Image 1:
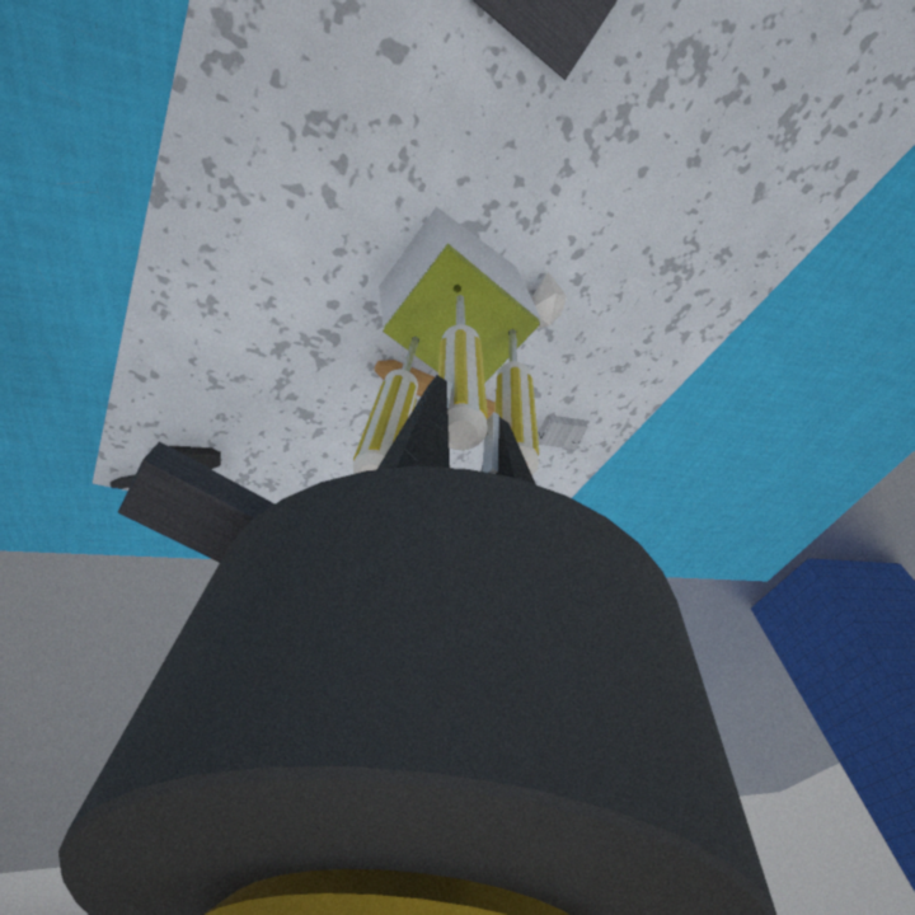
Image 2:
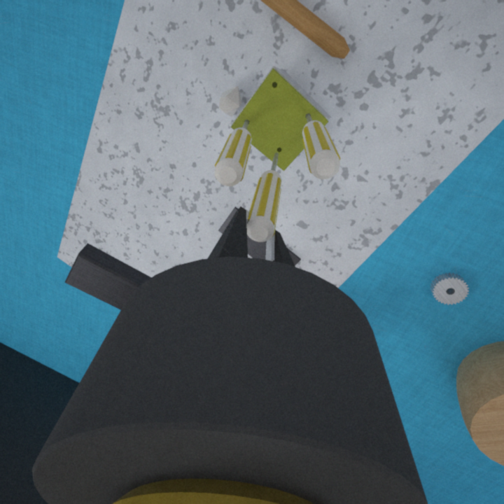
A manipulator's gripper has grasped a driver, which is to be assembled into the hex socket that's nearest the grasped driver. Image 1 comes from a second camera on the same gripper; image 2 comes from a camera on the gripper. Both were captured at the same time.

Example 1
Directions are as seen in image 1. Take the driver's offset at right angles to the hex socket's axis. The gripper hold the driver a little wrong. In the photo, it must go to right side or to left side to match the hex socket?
Left side

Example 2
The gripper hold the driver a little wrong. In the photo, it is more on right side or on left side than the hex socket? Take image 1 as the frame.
Right side

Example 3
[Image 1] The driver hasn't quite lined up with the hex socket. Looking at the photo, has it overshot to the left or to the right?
It has overshot to the right.

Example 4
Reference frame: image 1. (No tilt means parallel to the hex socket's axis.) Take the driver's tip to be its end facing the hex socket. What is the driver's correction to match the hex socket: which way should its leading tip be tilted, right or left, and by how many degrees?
Right, 4 degrees

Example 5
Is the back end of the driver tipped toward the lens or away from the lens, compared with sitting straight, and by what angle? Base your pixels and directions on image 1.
Toward the lens, 2°
